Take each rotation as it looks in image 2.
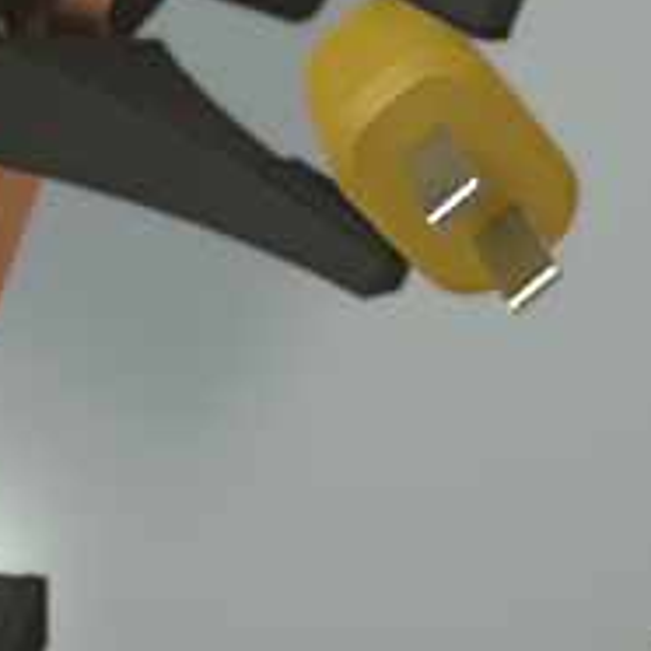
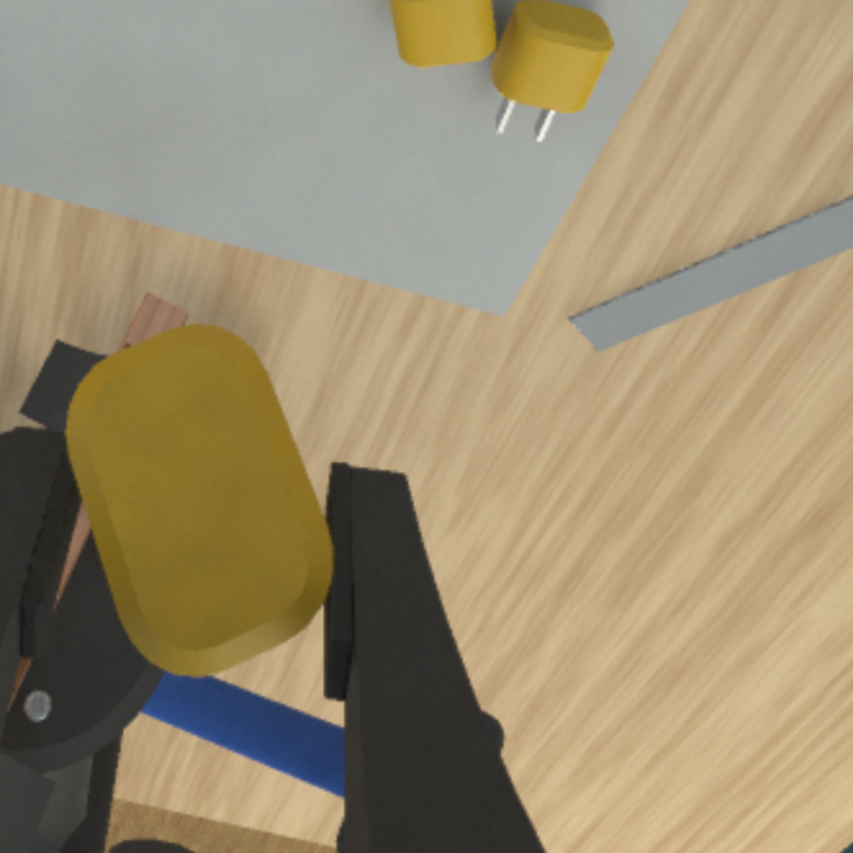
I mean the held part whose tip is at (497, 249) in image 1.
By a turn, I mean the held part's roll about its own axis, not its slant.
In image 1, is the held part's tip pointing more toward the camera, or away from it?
toward

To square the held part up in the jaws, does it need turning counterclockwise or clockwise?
clockwise

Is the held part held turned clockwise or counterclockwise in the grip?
counterclockwise
